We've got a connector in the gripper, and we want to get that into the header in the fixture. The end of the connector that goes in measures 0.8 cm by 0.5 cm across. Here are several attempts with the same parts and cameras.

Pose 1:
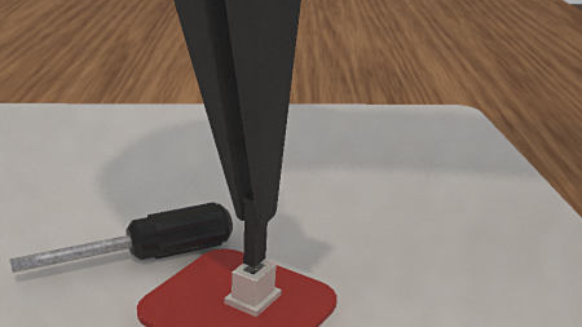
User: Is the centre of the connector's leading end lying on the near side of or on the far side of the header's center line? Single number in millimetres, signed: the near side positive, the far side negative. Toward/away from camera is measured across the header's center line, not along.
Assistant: 0.0

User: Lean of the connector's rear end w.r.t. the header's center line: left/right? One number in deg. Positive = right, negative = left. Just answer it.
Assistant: 0.0
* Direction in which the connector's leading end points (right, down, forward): [0.00, 0.82, 0.58]

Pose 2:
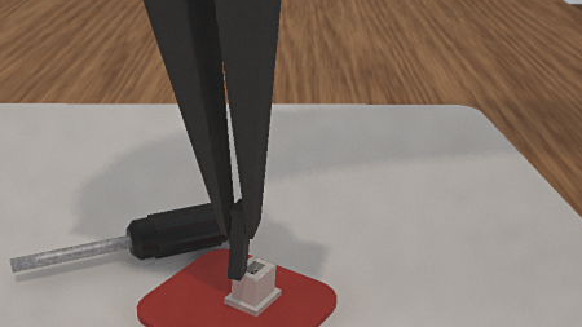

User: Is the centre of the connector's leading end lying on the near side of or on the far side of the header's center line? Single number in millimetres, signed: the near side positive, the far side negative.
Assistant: 11.5

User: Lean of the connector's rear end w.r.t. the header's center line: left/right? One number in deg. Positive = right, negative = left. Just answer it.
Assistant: 2.8
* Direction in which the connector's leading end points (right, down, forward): [-0.05, 0.83, 0.56]

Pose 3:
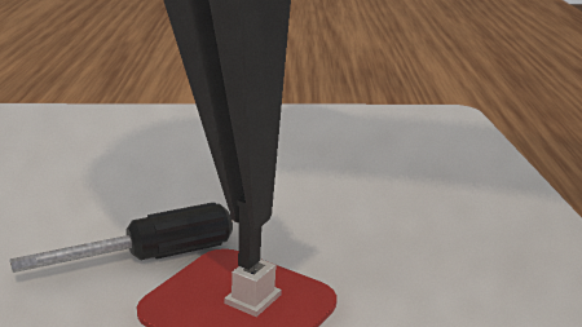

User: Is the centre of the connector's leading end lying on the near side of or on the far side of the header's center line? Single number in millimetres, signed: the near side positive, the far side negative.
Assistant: -1.7

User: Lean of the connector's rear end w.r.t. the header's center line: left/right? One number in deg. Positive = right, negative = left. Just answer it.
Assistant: 0.0
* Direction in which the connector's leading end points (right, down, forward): [0.00, 0.82, 0.58]

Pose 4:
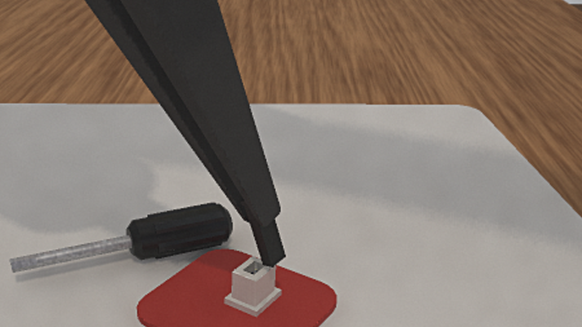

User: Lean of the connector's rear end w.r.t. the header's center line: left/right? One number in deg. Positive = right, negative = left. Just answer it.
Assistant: -17.6
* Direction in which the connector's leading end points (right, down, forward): [0.29, 0.82, 0.49]

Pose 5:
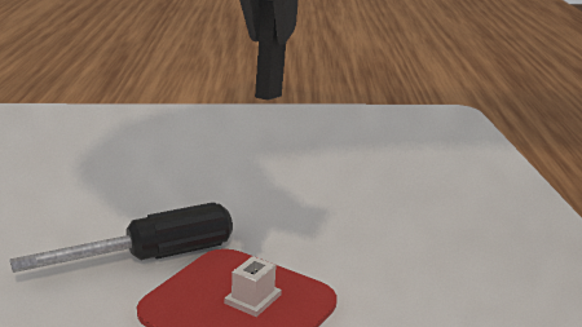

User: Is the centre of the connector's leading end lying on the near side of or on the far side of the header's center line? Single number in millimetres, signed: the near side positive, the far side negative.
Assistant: 5.0

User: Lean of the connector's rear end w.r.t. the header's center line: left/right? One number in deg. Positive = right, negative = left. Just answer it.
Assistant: 1.9
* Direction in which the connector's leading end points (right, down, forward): [-0.05, 0.88, 0.47]

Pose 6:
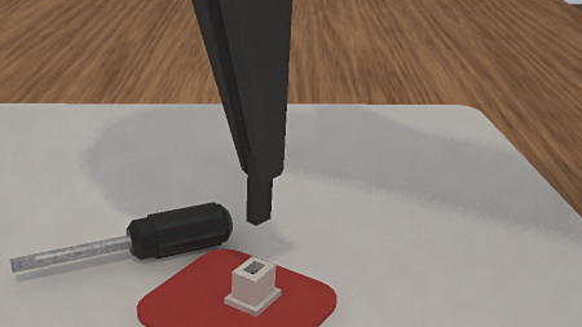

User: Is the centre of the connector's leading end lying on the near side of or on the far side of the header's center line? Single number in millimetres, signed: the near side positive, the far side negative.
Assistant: -1.3

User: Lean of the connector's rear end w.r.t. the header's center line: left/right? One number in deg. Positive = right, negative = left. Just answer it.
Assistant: 0.0
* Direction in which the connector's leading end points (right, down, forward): [0.00, 0.82, 0.58]

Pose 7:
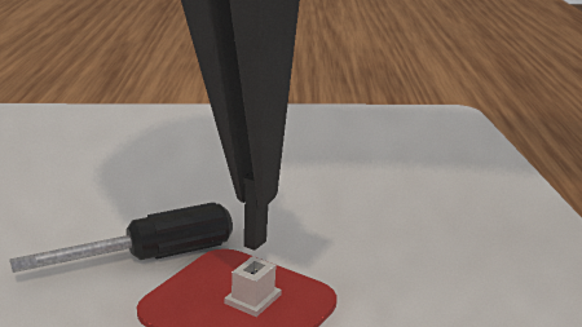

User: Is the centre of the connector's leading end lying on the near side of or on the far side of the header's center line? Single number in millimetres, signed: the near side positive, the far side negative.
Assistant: 0.0

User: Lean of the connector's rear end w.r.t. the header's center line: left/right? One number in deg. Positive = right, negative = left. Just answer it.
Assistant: 0.0
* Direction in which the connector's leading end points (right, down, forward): [0.00, 0.82, 0.58]

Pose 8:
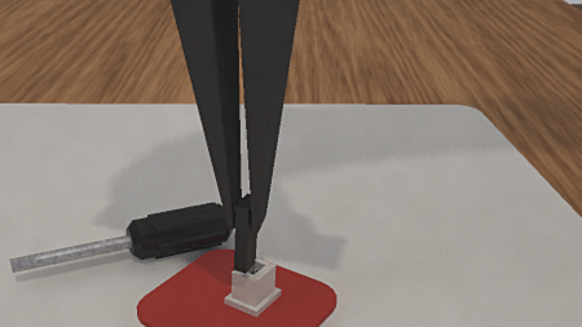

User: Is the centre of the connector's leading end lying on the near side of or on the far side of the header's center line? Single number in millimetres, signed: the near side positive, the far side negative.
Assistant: 5.8

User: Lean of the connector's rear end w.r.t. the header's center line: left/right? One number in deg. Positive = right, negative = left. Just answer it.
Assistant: 1.1
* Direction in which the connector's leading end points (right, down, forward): [-0.02, 0.78, 0.63]
